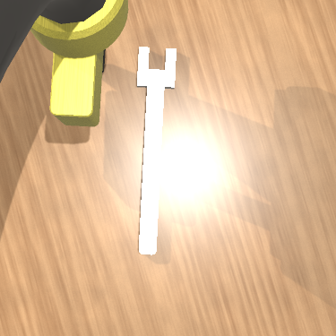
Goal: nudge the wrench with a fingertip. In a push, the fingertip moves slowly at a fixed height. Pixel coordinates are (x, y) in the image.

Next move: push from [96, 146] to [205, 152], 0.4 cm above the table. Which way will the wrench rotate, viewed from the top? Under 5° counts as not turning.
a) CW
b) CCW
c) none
b
